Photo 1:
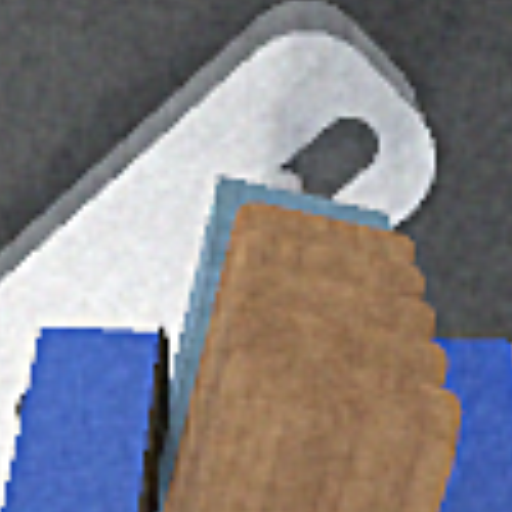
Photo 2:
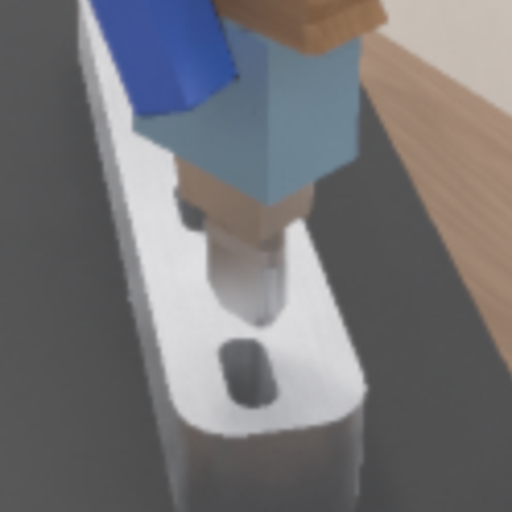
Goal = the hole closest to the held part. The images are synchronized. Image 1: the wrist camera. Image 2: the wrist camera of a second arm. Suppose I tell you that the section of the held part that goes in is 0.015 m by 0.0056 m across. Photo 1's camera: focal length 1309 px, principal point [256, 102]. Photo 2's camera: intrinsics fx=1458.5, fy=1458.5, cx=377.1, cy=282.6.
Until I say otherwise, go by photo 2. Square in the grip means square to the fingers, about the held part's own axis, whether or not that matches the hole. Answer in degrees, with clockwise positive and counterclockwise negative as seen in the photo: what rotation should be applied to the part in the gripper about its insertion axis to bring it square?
-12°
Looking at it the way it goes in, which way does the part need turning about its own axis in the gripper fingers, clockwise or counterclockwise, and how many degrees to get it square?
12° counterclockwise
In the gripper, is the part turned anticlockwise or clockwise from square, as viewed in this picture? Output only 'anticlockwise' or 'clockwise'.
clockwise
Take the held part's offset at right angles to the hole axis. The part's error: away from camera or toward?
Away from the camera.
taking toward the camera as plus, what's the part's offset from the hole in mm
-7.9 mm
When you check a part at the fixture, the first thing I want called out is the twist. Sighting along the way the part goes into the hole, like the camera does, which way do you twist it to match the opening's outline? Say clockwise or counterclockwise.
clockwise
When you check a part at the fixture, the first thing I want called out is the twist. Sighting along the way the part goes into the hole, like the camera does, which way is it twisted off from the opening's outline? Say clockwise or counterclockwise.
counterclockwise
